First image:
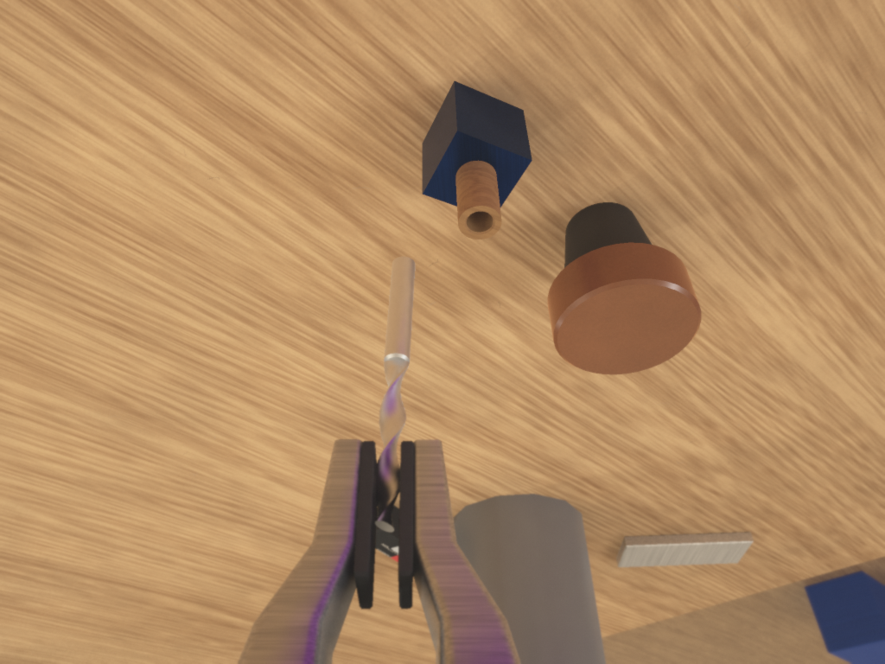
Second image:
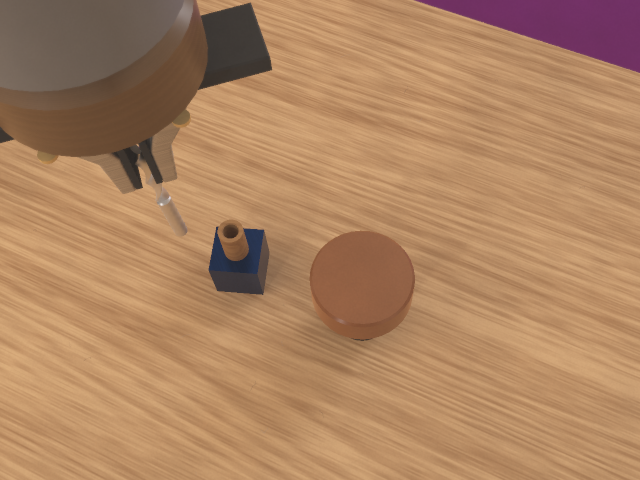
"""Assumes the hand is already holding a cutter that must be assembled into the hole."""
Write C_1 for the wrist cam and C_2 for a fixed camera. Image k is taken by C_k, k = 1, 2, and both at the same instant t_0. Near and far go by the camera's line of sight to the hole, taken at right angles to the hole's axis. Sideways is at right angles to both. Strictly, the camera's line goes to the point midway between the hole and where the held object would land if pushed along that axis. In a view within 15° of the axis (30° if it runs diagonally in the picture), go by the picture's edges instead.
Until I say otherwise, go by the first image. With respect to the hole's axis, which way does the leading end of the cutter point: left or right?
Right

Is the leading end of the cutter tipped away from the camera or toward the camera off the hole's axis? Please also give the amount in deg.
2 degrees toward

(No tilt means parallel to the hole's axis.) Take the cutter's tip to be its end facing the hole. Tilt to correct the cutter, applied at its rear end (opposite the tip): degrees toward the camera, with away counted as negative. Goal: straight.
2°

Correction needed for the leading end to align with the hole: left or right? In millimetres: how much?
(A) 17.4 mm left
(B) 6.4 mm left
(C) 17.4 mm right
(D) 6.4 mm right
C
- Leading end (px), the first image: (403, 262)
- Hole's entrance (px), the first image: (479, 223)
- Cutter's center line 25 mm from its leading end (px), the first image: (397, 353)
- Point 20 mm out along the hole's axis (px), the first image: (485, 284)
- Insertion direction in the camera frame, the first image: [-0.02, -0.76, 0.65]
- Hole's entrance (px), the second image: (230, 230)
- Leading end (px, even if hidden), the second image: (181, 231)
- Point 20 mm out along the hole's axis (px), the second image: (222, 206)
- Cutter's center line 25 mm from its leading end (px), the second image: (164, 201)
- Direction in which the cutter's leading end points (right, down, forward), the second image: [0.06, 0.40, 0.91]
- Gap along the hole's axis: 12.5 mm
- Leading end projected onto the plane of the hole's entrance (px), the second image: (187, 245)
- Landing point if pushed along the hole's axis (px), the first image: (404, 225)
